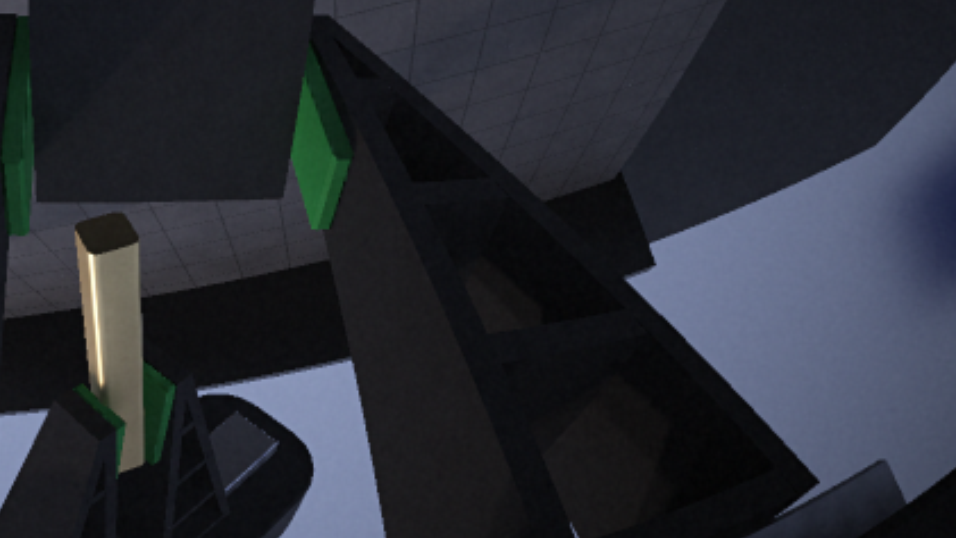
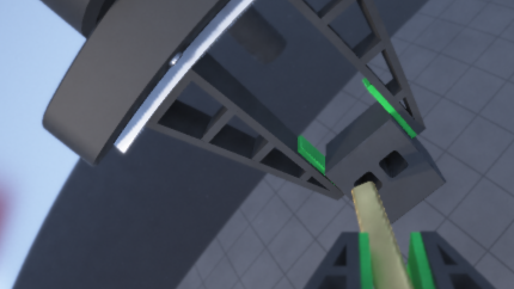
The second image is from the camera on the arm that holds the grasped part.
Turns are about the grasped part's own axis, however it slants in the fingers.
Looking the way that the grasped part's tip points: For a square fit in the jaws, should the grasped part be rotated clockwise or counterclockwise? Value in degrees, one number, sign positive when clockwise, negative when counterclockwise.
+22

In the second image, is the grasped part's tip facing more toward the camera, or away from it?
Away

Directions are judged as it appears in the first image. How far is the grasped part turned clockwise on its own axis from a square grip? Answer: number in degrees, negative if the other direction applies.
+22
